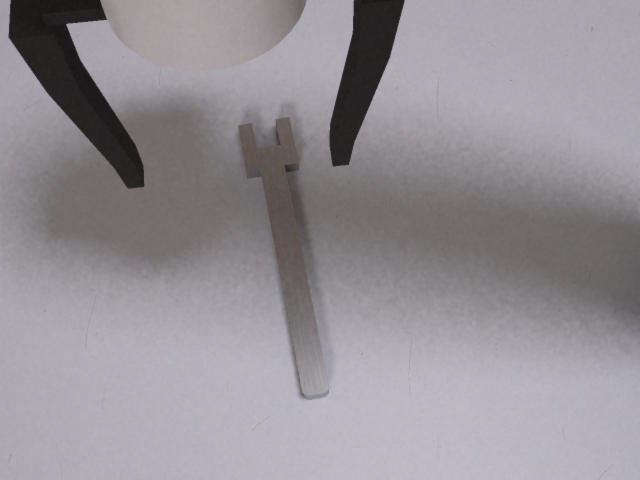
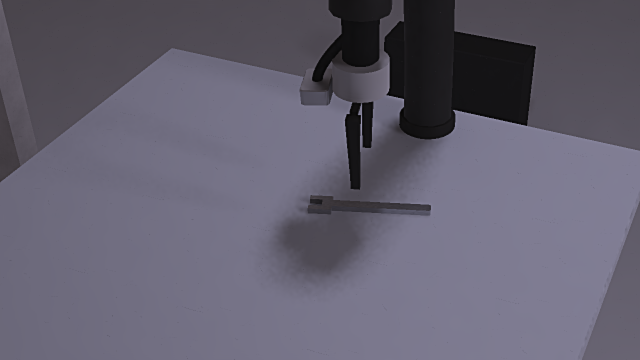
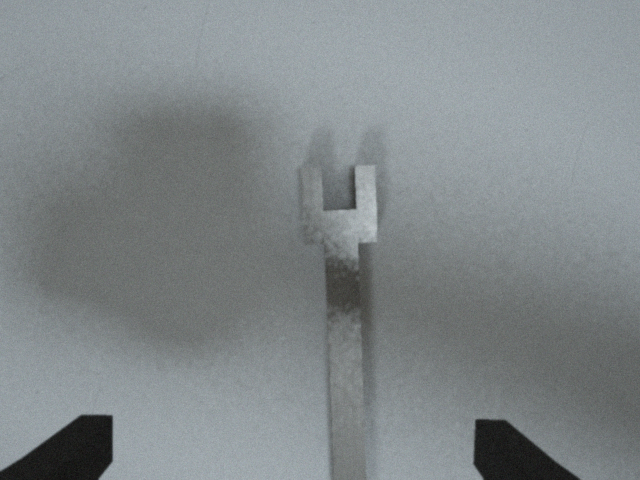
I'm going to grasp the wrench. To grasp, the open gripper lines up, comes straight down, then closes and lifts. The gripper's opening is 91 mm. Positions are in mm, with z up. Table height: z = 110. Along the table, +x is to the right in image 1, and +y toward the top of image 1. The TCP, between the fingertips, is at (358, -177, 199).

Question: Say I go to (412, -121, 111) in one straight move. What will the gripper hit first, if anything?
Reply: The wrench
